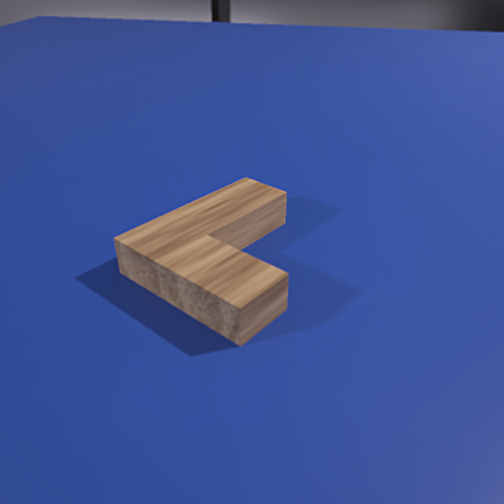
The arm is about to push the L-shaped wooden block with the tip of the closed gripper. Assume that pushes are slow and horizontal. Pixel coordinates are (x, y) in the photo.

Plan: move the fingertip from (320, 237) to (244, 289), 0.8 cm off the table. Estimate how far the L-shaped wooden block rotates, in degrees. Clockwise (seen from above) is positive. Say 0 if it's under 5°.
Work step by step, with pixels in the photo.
In the photo, it goes mostly left.
The center of mass is at (213, 246).
The push's line passes below the center of mass.
Pushing left, below the center of mass, turns it clockwise.
Answer: 27
